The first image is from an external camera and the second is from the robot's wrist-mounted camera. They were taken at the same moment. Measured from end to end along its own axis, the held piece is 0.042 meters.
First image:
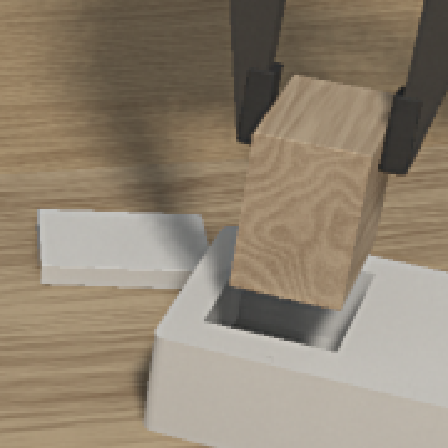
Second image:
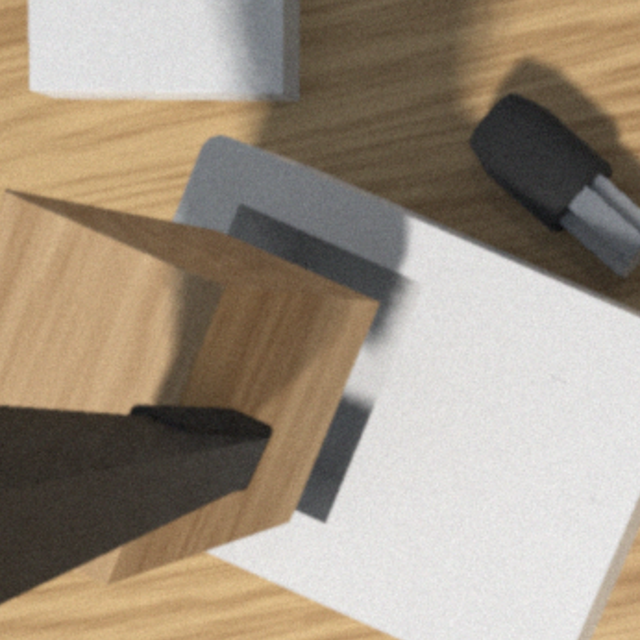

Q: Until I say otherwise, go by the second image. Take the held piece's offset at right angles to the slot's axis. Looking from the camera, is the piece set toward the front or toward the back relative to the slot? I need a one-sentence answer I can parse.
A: It is set toward the front.
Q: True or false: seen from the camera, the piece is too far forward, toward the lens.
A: True
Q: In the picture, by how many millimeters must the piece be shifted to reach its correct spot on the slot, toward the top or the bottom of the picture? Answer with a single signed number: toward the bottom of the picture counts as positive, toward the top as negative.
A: -1.9 mm
